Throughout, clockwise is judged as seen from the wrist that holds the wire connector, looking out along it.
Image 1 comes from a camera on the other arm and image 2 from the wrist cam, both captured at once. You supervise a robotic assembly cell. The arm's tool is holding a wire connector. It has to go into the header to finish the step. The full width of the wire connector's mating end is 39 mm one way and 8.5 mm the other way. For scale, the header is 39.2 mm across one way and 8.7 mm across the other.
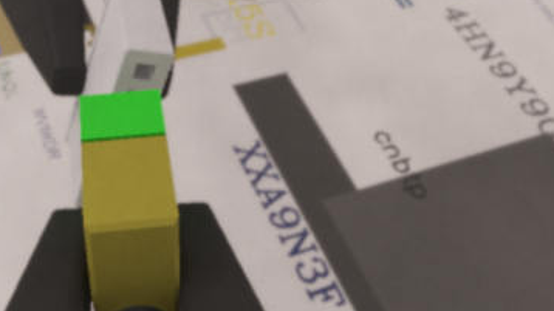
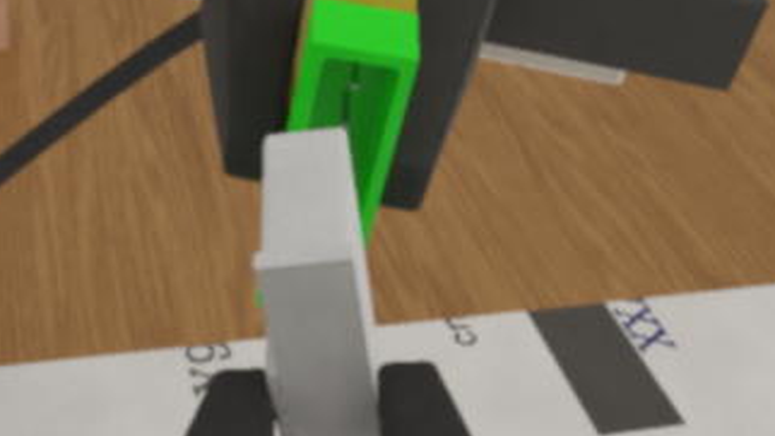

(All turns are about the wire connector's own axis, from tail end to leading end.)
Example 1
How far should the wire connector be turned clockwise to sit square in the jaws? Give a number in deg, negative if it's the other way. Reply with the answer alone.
5
